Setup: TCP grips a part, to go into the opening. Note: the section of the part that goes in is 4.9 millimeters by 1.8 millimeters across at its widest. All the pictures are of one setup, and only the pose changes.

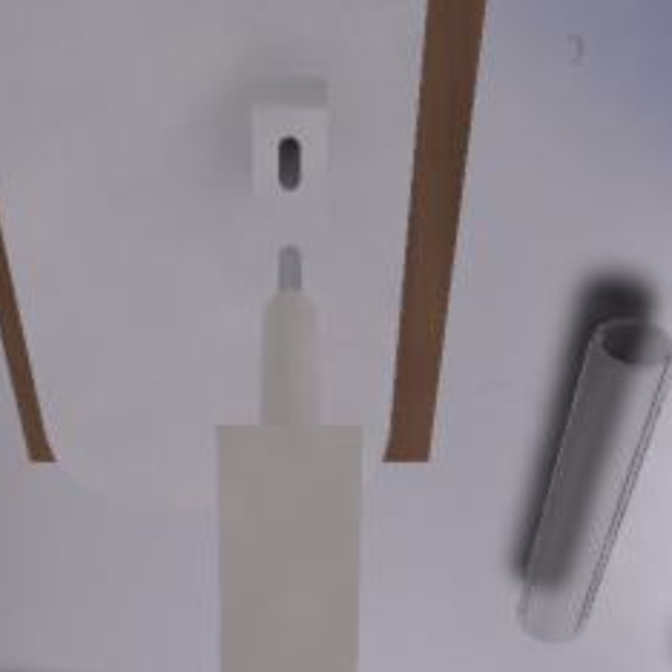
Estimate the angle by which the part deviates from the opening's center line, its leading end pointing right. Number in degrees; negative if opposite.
0

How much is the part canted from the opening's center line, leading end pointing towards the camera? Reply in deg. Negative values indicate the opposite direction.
0

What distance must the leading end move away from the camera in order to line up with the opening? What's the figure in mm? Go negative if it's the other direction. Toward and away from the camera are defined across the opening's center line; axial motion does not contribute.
0

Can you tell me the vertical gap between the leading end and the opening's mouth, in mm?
17

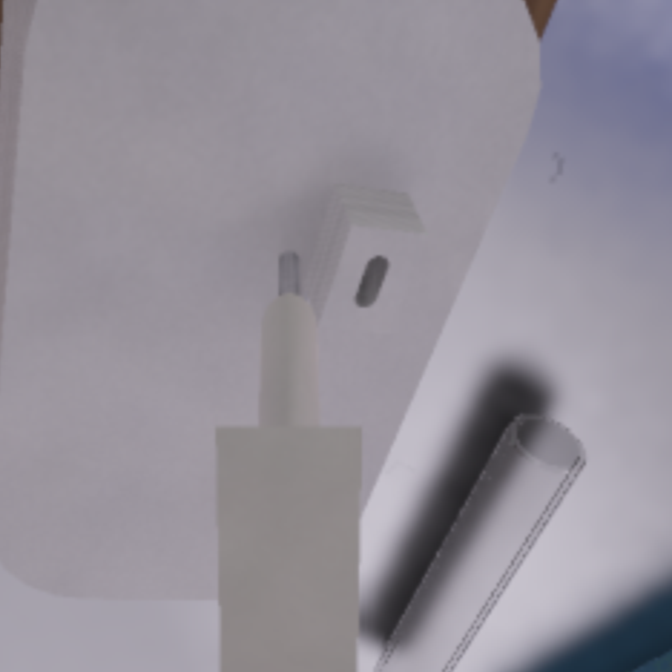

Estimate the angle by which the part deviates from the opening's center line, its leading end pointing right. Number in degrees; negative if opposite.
10

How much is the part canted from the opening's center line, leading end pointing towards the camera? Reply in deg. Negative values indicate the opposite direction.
-7

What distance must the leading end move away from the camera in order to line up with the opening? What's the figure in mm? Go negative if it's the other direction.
4

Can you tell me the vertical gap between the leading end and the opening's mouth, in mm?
0

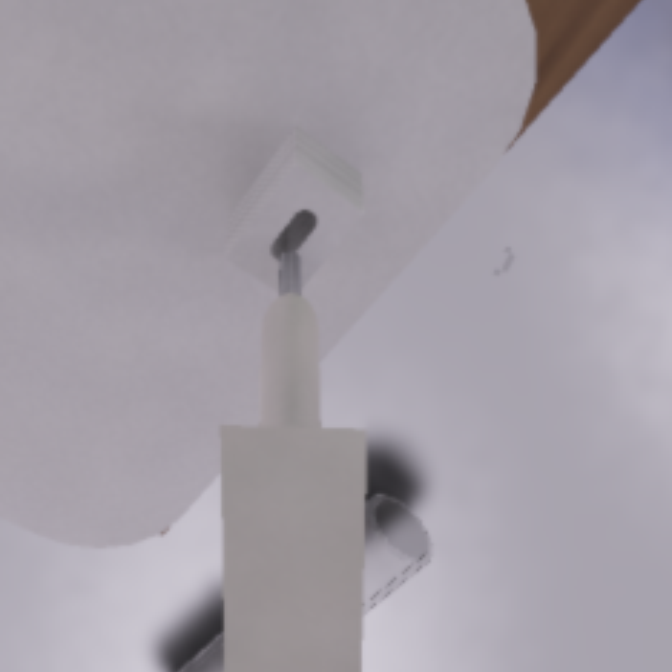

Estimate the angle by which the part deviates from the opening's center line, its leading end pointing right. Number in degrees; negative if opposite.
0

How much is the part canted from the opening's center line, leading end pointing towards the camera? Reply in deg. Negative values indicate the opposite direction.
0

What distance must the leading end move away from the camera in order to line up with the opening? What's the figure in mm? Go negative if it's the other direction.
-3

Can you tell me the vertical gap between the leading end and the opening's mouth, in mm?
1

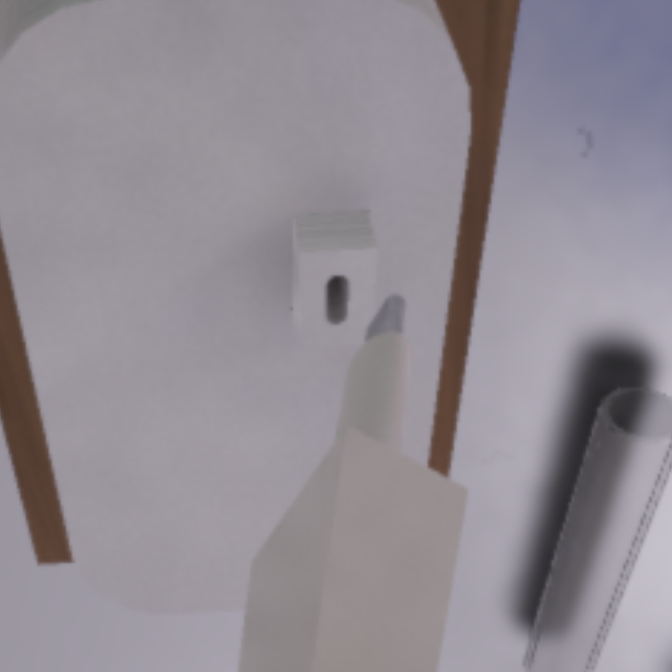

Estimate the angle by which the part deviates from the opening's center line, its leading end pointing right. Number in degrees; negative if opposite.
12

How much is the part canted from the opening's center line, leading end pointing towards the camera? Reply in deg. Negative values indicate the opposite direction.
-9

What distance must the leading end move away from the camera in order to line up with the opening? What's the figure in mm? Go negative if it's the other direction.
2

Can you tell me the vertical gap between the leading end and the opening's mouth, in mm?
7

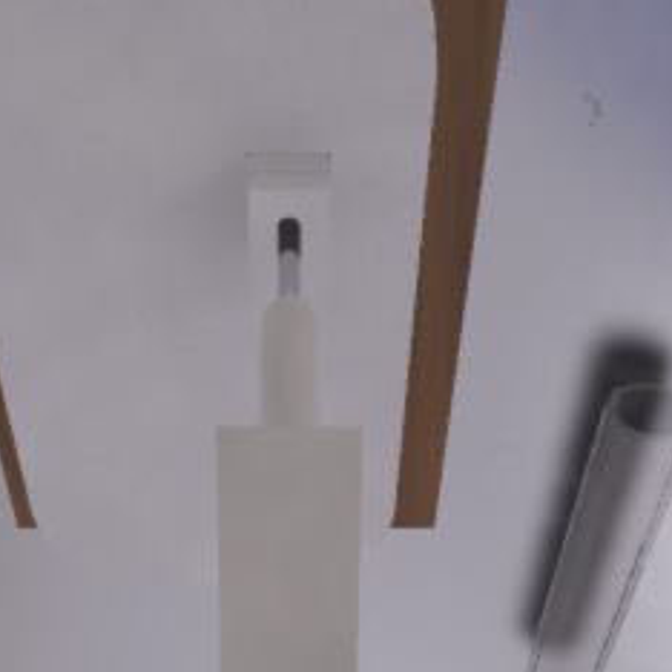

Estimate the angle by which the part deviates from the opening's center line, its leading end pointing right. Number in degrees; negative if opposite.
0

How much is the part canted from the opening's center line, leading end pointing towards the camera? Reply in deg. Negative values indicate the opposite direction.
0

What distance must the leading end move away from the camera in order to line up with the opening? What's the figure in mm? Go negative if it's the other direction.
0

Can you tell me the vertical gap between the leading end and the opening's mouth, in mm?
5

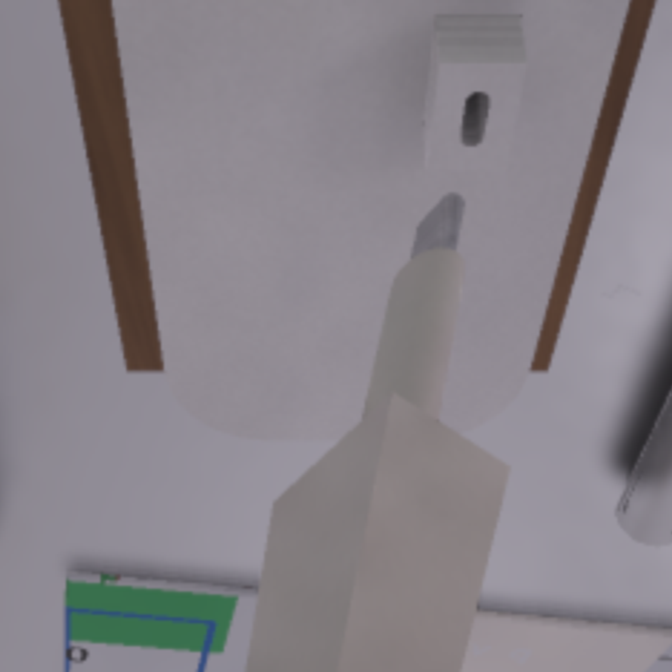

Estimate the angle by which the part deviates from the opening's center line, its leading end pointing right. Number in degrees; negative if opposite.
10

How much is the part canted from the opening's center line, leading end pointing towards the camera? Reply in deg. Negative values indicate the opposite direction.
-6

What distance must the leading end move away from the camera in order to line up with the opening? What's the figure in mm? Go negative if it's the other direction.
1

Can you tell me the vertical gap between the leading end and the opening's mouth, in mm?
11

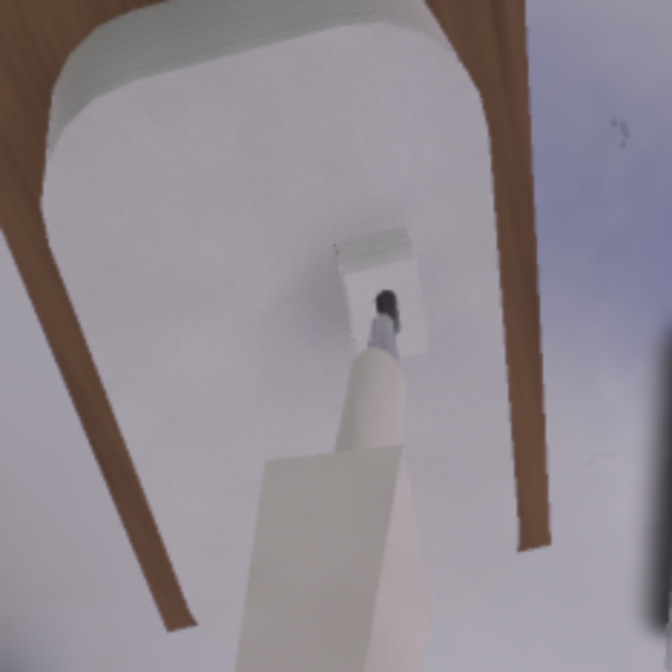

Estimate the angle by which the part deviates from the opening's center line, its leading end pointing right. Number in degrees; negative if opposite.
13

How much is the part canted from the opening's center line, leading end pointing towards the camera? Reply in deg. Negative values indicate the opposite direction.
-7

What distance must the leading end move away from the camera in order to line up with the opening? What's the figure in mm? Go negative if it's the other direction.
4

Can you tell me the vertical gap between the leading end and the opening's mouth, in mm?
10

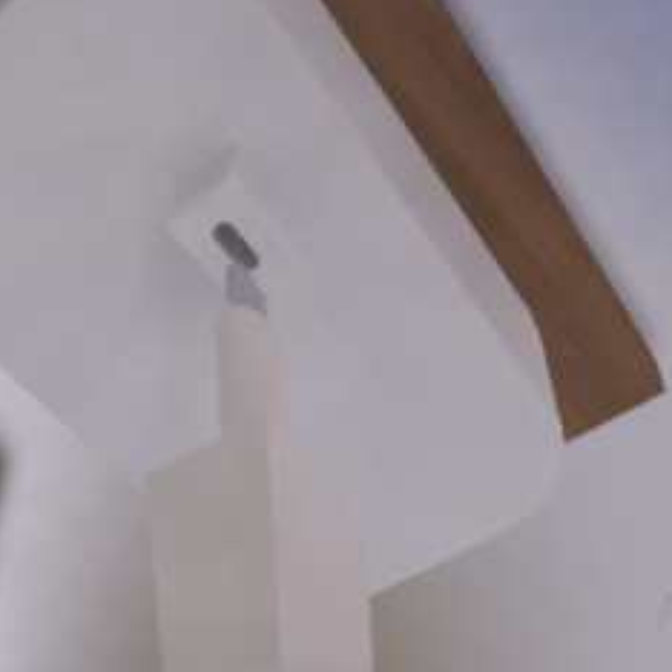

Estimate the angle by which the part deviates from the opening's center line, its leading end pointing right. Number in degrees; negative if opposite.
-3

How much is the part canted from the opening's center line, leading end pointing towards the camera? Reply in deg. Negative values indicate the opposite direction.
-1

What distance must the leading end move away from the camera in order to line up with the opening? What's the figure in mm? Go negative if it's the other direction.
-1

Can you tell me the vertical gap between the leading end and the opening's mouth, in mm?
4
